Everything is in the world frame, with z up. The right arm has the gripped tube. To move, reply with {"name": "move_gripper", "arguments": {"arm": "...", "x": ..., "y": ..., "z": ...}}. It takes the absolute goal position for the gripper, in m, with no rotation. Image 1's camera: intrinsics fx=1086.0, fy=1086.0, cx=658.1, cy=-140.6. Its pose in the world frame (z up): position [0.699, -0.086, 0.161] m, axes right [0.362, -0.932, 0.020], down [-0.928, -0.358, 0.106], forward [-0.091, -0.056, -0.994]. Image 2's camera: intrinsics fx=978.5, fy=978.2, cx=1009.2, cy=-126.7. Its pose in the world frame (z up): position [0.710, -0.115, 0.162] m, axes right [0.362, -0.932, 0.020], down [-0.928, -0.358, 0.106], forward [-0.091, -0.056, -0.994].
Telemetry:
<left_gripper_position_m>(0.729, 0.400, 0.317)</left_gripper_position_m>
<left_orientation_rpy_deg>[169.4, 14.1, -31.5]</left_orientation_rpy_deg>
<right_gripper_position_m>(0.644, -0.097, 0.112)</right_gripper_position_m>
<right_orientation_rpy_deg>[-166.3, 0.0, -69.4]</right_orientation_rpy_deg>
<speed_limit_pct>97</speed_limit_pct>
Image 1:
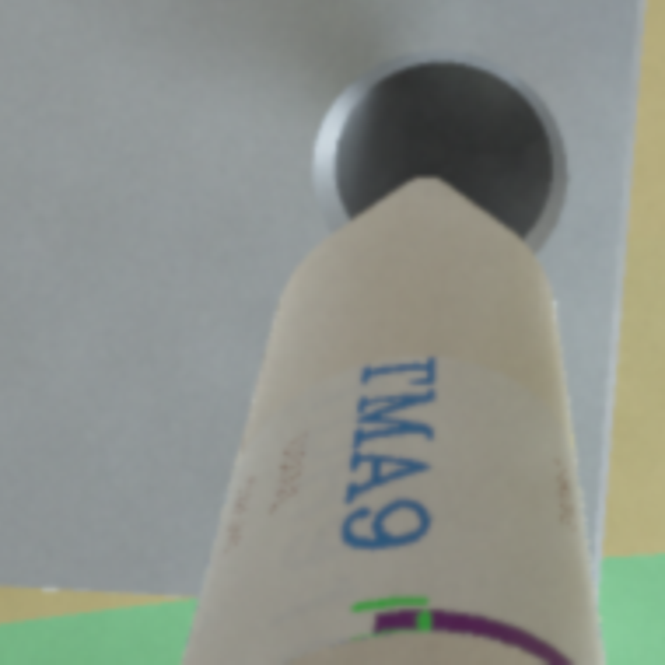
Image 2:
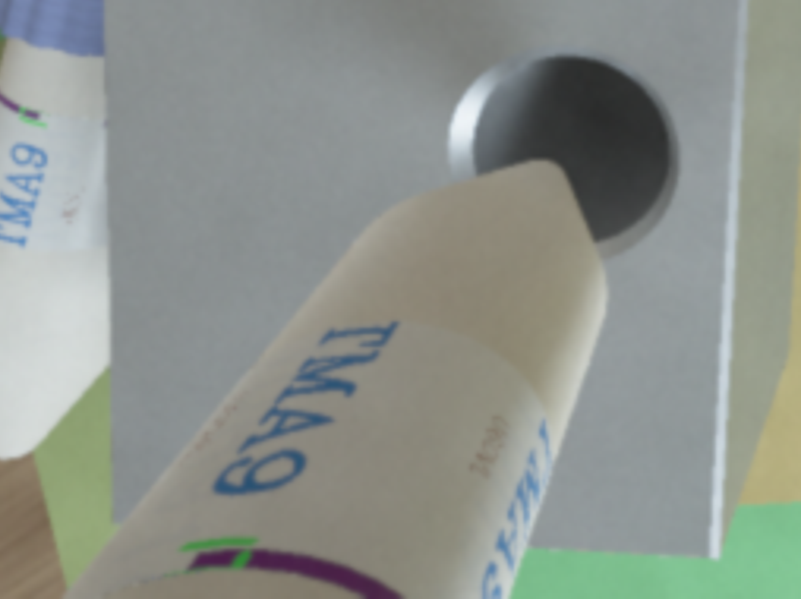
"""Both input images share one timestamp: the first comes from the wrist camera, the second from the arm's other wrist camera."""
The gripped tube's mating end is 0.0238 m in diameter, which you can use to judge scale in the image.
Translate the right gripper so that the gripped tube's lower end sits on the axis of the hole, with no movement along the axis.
{"name": "move_gripper", "arguments": {"arm": "right", "x": 0.645, "y": -0.097, "z": 0.112}}
